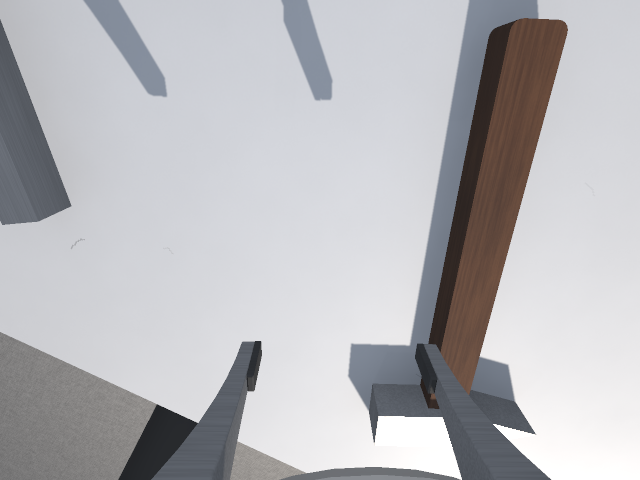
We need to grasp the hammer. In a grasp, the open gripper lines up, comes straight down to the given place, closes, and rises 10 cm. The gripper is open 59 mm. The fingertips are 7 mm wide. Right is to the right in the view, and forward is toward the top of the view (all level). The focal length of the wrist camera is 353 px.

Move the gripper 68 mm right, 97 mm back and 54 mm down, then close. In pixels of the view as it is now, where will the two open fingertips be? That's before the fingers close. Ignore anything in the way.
(392, 413) and (485, 414)

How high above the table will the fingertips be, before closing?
7 mm

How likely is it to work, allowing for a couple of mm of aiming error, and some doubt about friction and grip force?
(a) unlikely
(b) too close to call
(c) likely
a

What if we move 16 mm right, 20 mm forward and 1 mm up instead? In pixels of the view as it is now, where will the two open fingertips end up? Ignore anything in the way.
(302, 303) and (465, 305)

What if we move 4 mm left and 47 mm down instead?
(268, 285) and (384, 287)
